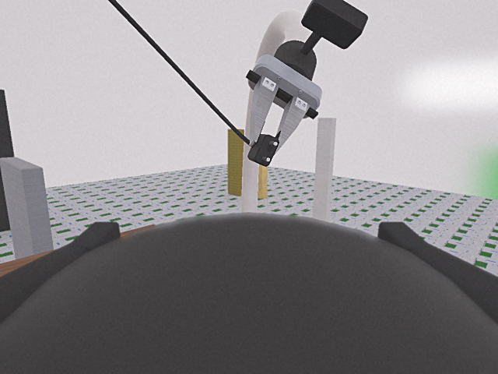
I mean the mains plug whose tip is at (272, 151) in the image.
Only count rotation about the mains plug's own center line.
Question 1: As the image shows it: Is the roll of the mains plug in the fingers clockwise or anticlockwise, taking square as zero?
Anticlockwise
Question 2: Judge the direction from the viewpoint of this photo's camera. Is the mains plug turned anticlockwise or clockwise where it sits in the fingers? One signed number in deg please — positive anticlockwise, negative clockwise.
+5
